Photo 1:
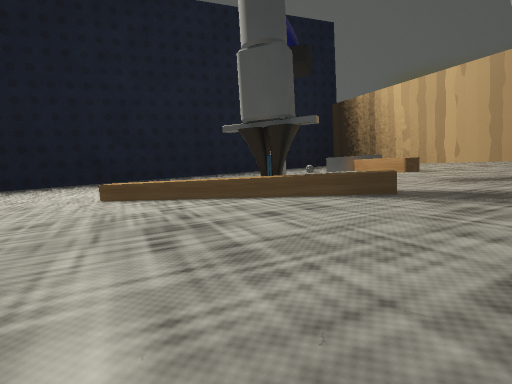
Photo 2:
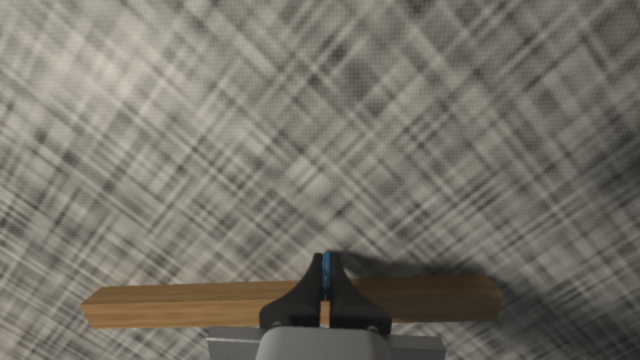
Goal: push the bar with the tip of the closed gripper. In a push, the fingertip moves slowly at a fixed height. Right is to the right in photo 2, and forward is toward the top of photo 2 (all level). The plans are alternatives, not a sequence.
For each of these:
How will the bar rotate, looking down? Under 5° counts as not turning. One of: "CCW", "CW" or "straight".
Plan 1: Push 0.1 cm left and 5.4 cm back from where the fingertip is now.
CW
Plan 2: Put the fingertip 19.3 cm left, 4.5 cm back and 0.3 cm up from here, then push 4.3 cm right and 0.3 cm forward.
straight
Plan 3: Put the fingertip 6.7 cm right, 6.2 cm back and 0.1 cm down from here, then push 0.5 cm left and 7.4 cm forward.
CCW
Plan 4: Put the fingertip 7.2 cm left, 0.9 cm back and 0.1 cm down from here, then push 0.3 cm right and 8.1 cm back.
CCW
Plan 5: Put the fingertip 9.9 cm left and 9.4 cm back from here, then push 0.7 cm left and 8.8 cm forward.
CW
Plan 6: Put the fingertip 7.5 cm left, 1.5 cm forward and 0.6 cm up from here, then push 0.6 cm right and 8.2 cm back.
CCW
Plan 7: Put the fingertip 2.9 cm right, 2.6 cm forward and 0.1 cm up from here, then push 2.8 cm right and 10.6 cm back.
CW
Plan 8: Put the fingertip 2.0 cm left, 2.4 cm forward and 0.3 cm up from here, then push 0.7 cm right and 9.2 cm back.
CW
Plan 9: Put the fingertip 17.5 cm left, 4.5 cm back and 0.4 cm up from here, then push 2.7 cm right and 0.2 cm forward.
straight
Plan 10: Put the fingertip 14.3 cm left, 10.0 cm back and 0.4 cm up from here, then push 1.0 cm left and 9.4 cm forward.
CW
